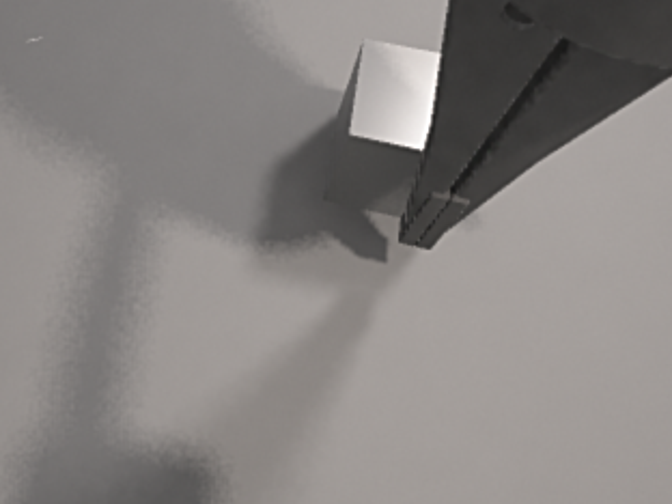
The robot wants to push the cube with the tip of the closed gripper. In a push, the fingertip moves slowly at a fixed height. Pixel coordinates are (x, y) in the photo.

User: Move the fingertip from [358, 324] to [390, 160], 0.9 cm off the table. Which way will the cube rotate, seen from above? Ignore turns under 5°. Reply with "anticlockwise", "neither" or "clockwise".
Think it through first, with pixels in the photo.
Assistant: In the photo, it goes mostly up.
The center of mass is at [401, 134]. Projected to the push's height, it's at [391, 153].
The push's line passes through the center of mass.
Pushing up, through the center of mass, slides it with almost no turn.
Answer: neither
